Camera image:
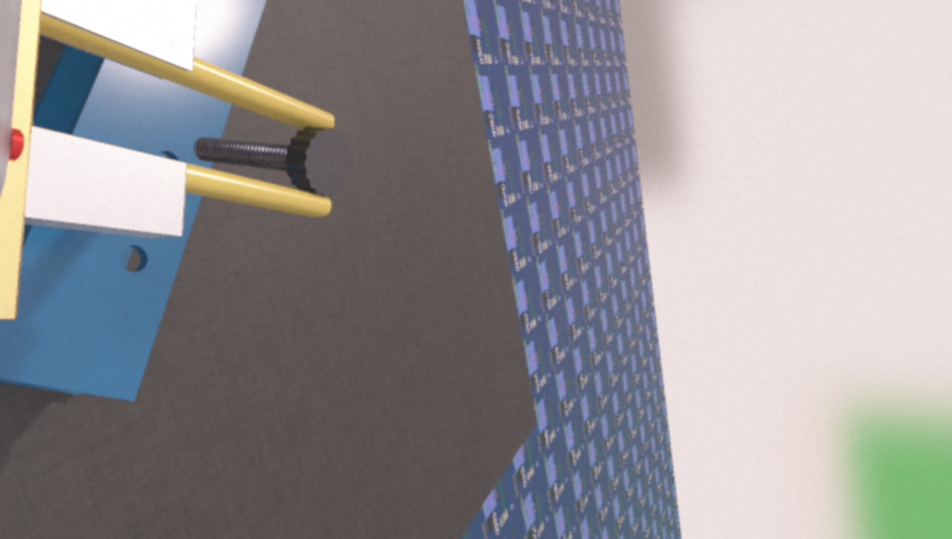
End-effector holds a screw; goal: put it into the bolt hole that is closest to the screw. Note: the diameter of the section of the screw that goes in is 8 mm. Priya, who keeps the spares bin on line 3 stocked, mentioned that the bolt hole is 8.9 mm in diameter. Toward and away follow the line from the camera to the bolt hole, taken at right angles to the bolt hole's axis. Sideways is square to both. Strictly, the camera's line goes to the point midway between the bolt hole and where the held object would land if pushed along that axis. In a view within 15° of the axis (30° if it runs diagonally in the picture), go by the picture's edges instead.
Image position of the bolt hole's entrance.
(168, 163)
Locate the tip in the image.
(203, 149)
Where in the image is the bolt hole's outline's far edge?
(179, 161)
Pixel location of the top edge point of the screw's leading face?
(201, 137)
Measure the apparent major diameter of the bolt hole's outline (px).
27
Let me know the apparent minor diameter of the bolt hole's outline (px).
22
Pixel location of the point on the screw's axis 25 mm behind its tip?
(257, 154)
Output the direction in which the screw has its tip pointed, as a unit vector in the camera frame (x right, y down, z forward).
[-0.87, -0.17, 0.47]
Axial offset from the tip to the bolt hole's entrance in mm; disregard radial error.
23.4 mm
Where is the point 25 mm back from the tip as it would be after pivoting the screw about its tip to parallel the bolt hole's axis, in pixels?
(257, 136)
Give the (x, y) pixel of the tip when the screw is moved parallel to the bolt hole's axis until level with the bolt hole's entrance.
(160, 159)
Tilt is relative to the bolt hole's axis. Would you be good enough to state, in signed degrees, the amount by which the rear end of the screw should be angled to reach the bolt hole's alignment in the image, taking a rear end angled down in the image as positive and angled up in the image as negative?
-12°
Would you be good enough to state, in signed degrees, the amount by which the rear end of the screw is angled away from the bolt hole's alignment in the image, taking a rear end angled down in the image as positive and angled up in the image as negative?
+12°
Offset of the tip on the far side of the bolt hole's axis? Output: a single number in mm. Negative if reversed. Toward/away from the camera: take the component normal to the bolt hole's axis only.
-2.3
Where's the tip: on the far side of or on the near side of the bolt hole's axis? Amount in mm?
2.3 mm to the near side
